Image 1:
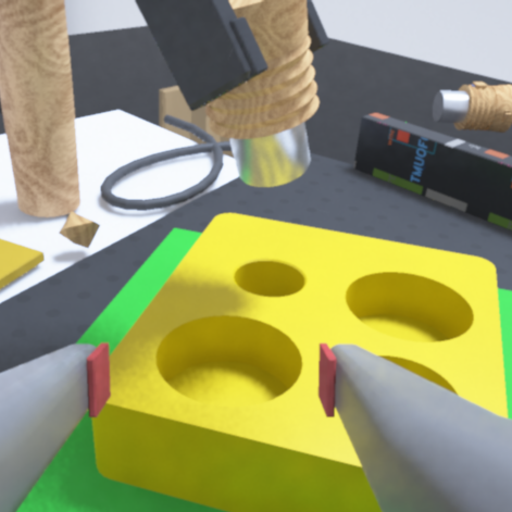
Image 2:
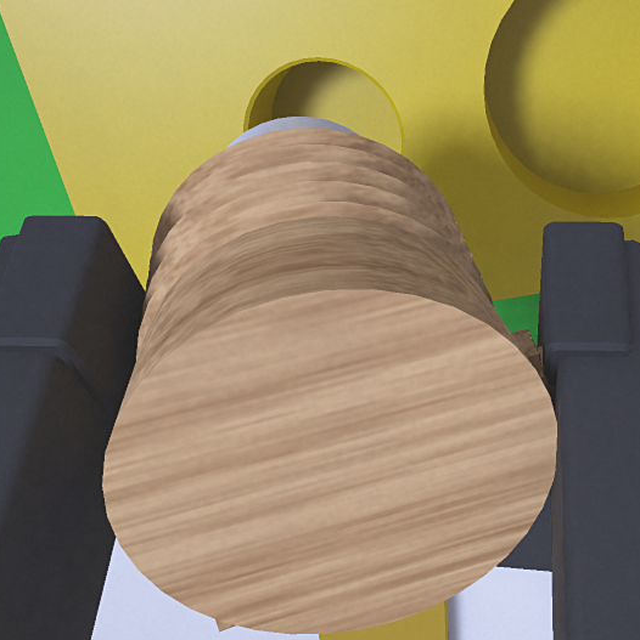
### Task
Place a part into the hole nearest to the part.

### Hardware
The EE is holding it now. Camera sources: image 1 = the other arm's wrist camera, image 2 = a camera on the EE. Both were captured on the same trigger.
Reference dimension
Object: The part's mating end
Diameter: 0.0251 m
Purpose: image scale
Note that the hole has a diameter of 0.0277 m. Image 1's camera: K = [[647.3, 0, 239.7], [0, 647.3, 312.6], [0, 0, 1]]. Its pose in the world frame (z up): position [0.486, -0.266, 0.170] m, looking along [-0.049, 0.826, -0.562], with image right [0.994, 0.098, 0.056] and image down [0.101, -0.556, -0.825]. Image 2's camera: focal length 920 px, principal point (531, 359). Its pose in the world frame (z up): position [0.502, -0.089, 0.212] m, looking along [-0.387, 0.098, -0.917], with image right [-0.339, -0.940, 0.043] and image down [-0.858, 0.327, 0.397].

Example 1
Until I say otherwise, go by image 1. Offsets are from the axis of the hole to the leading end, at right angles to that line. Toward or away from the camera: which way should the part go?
Away from the camera

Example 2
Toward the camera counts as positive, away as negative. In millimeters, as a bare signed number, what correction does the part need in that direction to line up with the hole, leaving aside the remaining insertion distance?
-4.1

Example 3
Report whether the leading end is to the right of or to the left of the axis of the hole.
left

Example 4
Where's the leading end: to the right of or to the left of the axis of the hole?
left

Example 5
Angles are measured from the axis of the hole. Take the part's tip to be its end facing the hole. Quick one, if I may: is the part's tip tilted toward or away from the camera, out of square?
Away

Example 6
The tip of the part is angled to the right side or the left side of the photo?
It is angled to the right side.

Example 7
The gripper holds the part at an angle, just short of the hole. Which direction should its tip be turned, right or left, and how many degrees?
Left, 15 degrees
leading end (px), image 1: (274, 168)
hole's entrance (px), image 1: (269, 276)
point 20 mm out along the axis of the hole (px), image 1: (274, 230)
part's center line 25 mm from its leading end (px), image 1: (260, 98)
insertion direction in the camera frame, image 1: [-0.06, 0.83, 0.56]
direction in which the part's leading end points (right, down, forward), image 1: [0.21, 0.74, 0.64]
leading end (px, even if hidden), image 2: (303, 203)
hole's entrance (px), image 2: (324, 140)
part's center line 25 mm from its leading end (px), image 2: (317, 293)
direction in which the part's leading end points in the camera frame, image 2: [-0.26, -0.55, 0.79]
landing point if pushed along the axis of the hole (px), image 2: (349, 142)
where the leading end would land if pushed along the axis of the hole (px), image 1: (264, 281)

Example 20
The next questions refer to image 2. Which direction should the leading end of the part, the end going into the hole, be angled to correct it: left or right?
right

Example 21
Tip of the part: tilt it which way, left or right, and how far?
13° to the right
